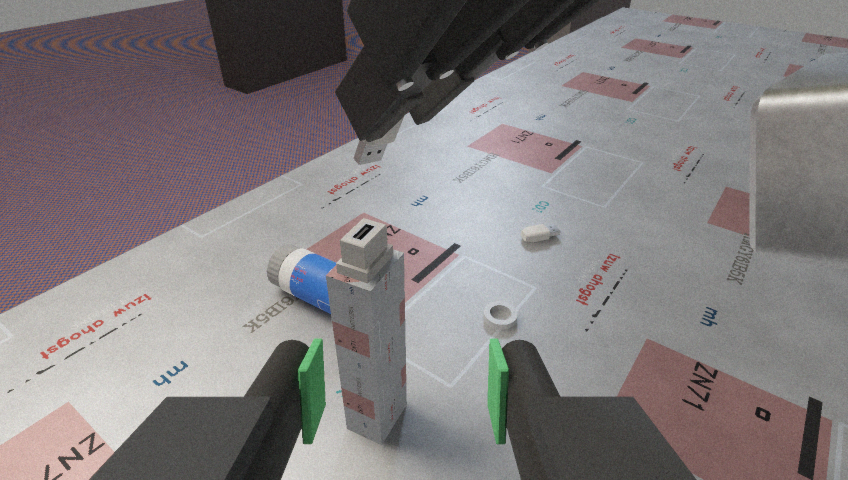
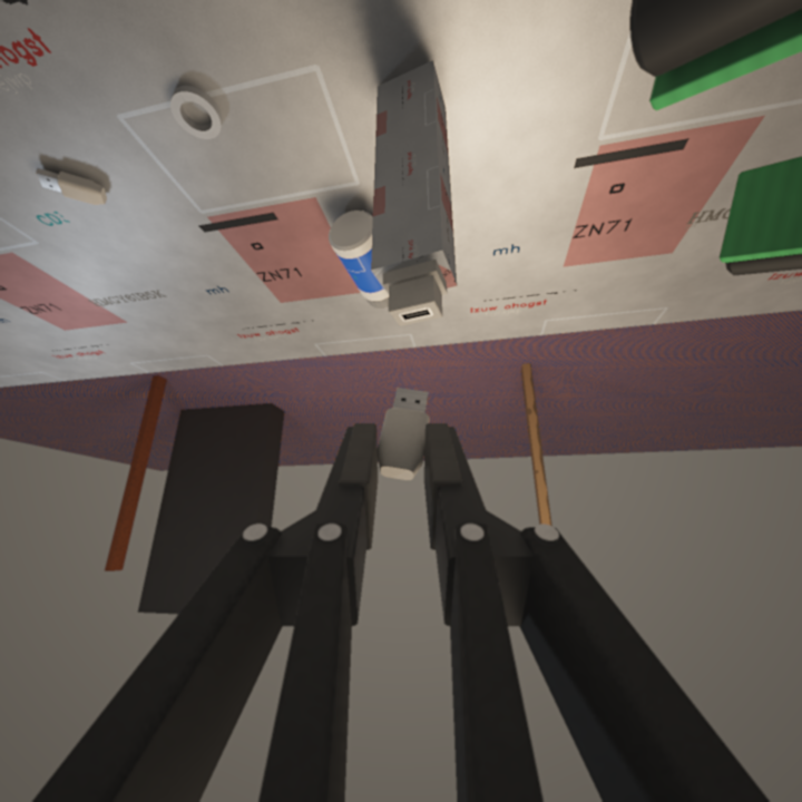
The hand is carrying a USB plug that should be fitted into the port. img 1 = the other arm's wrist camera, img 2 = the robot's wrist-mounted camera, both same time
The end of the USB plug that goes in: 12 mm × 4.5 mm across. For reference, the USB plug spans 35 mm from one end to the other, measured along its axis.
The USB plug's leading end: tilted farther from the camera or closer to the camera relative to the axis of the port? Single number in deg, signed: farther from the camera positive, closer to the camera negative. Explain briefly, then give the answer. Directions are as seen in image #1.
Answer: Leading end at x=367, y=159
10 mm back along its center line: x=374, y=140
If it were straight, that would be at x=365, y=137
The difference has a component of 1.9 px closer to the camera
At about 1.05 px/mm, that's 1.9 / 1.05 = 1.8 mm
Its tail end leans asin(1.8 / 10) = 10° that way, so its leading end points farther from the camera
So: +10

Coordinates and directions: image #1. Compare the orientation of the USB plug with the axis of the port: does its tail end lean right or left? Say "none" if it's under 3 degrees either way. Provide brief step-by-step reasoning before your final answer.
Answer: Leading end at x=367, y=159
10 mm back along its center line: x=374, y=140
If it were straight, that would be at x=365, y=137
The difference has a component of 8.0 px right
At about 2.47 px/mm, that's 8.0 / 2.47 = 3.2 mm
Its tail end leans asin(3.2 / 10) = 19° that way, so its leading end points left
So: right

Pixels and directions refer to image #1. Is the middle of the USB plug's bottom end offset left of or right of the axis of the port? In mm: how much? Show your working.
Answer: Leading end at x=367, y=159, port at x=363, y=231
Gap along the axis ≈ 37.9 mm
Pushed straight in, it lands at x=371, y=233
Its miss has a component of 8.2 px right
Scale that way ≈ 2.17 px/mm
Offset = 8.2 / 2.17 = 3.8 mm
So: 3.8 mm right

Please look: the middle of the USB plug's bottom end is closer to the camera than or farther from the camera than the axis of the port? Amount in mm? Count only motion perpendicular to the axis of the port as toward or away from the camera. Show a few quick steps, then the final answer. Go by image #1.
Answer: Image #1: leading end at x=367, y=159, port at x=363, y=231
Image #2: leading end at x=412, y=393, port at x=415, y=314
Let g be the gap along the axis, d the offset away from image #1's camera, and s the offset to the right in image #1
s ≈ 3.8 mm
In image #1 it looks 30.0 mm out along the axis: 0.82 g + 0.57 d - 0.01 s = 30.0
In image #2 it looks -1.8 mm across the axis (right is positive): -0.6 d - 0.8 s = -1.8
Solving: g = 38.1 mm, d = -2.1 mm
So: 2.1 mm closer

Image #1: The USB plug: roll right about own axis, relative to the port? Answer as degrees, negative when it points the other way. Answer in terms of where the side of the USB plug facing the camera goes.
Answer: -22

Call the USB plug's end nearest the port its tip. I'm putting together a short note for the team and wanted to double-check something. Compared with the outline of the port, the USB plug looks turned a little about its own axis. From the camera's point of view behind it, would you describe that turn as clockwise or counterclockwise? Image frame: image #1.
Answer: Clockwise
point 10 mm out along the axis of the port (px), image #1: x=362, y=213
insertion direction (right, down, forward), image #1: [-0.01, 0.81, 0.59]
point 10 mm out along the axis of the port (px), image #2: x=416, y=335
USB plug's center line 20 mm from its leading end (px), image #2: x=404, y=435
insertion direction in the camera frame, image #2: [0.00, -0.94, 0.34]
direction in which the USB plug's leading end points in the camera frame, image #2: [0.16, -0.76, 0.63]
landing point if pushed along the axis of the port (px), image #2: x=411, y=309

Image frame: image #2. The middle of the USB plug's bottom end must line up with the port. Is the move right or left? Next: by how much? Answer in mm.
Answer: 1.9 mm right

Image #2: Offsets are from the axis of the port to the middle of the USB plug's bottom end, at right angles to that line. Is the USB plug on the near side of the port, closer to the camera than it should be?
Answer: Yes

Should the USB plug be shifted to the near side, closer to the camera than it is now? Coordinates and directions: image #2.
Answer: No
